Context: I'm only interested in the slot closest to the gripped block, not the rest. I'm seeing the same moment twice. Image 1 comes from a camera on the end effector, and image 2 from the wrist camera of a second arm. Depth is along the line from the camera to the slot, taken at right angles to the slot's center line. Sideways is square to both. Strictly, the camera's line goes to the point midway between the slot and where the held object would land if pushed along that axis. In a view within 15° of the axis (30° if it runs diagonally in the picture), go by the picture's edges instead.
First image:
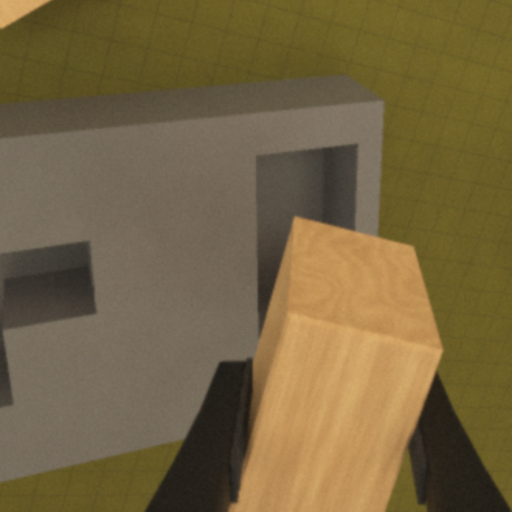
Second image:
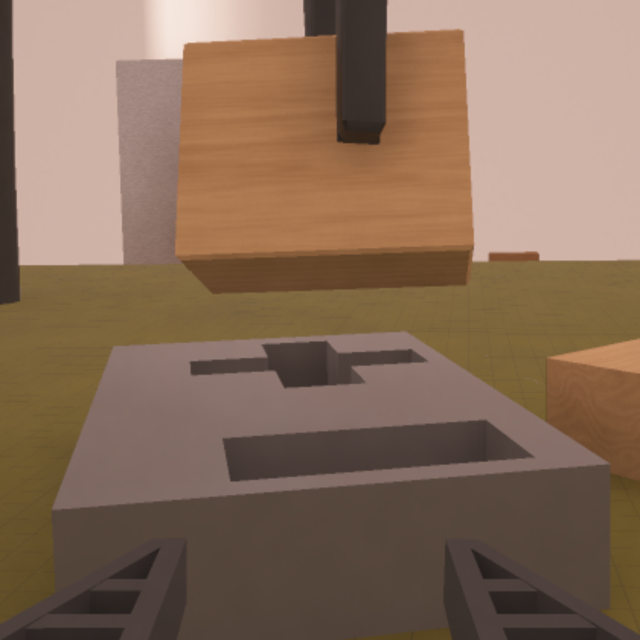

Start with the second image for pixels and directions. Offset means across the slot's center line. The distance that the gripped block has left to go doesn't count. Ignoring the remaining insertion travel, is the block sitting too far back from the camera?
Yes.

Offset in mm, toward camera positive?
-6.8 mm

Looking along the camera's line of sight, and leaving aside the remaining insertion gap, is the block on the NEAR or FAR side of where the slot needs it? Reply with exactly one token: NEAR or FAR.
FAR

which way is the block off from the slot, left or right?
left

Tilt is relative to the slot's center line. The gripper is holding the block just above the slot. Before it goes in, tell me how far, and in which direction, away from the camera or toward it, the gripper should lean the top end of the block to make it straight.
21 degrees, toward the camera

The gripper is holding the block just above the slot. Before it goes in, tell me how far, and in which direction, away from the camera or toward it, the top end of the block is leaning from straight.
21 degrees, away from the camera
